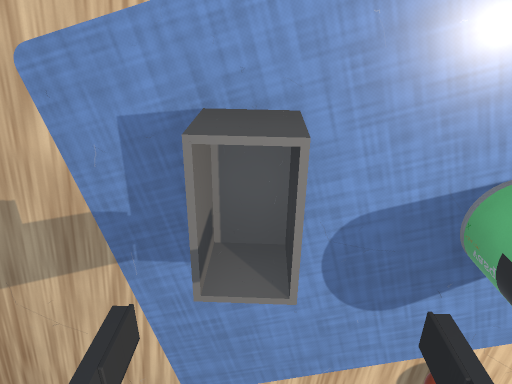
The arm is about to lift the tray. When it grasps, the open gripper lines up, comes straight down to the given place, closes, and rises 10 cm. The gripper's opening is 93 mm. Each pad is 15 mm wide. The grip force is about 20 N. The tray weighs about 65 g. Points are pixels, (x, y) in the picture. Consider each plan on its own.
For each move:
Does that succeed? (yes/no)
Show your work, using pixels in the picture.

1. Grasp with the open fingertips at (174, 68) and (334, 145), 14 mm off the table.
Way in: clear.
The fingers overlap it by 41 mm from their tips.
They meet a corner or a slope.
That's too steep for friction to hold.
Answer: no

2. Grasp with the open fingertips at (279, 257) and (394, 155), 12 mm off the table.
Way in: a finger hits the tray at (280, 303).
Answer: no
